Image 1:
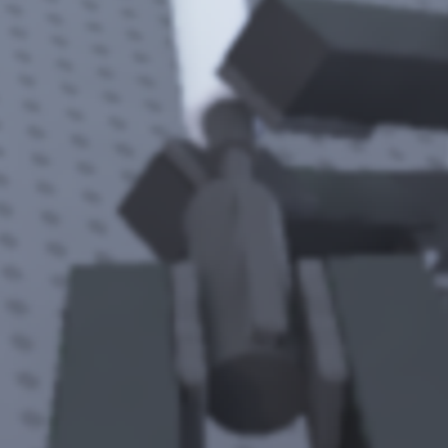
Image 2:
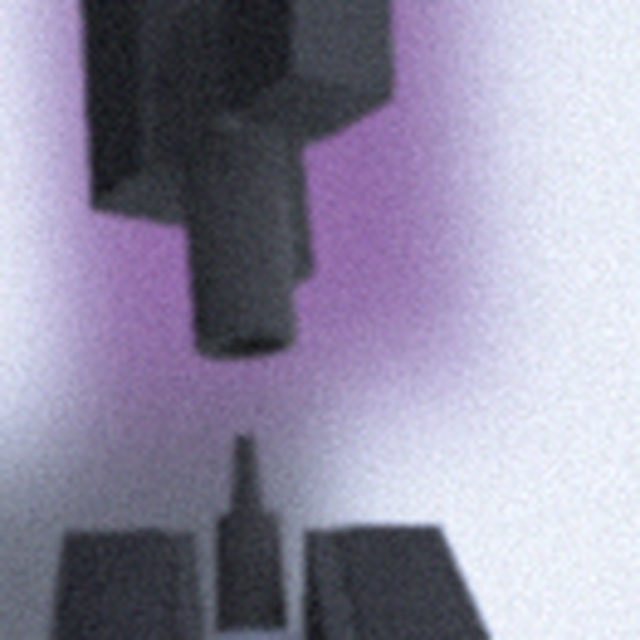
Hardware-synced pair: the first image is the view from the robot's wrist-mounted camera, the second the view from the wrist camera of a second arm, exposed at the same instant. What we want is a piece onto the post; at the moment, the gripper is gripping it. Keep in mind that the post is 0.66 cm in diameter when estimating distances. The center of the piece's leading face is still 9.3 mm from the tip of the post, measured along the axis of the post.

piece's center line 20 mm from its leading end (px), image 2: [229, 149]
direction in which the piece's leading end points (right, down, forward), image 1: [0.12, -0.56, 0.82]
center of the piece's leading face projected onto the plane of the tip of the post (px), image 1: [226, 177]
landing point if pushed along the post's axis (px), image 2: [249, 442]
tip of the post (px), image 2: [244, 437]
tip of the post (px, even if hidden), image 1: [238, 190]
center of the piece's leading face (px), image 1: [231, 215]
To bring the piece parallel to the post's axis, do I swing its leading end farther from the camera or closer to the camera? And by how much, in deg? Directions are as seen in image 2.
closer, 1.5°
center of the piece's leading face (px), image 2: [246, 347]
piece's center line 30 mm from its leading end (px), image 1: [252, 374]
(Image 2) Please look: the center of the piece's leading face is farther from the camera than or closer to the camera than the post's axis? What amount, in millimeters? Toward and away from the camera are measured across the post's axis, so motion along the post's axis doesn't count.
farther, 2 mm
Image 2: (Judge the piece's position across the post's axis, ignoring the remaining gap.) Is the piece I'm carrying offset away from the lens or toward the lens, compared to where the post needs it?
It's offset away from the lens.
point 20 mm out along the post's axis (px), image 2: [237, 233]
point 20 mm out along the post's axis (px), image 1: [252, 275]
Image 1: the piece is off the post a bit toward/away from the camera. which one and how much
toward, 2 mm
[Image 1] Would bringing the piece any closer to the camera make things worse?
Yes
